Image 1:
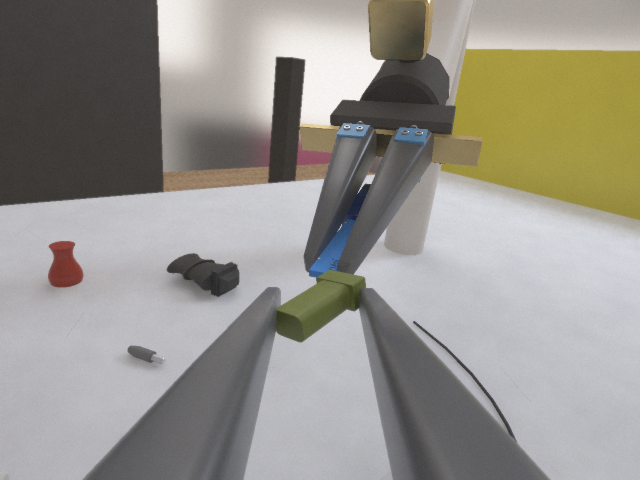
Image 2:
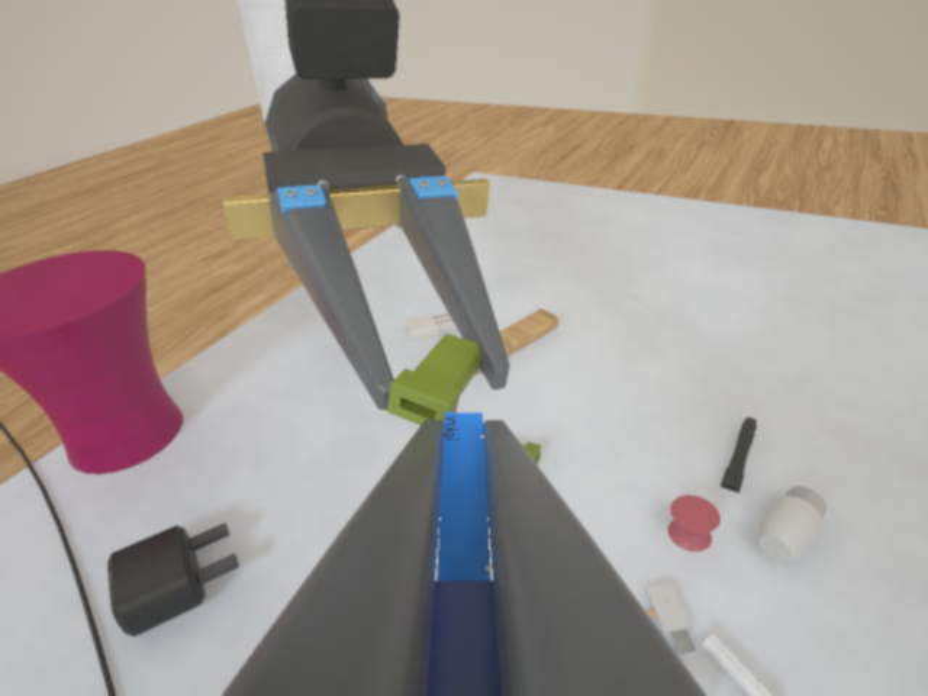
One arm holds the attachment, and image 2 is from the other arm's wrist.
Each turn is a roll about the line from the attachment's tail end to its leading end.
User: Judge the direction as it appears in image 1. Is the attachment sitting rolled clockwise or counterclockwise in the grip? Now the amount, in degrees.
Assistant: 10° counterclockwise
